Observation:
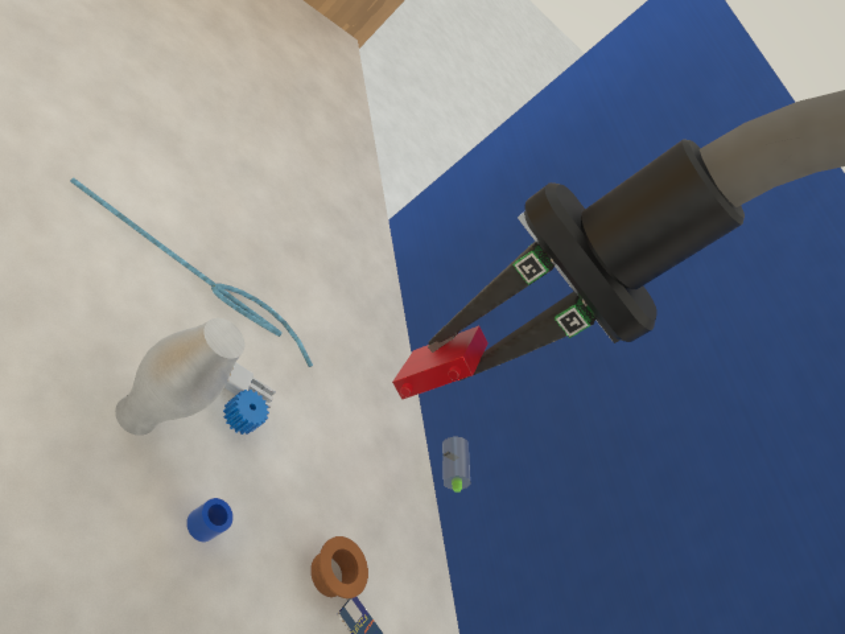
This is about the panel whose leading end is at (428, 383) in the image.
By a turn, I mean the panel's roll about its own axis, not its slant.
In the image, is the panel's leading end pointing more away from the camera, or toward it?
Toward

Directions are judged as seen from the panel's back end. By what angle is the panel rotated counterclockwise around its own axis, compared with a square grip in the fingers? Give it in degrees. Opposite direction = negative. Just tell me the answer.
13
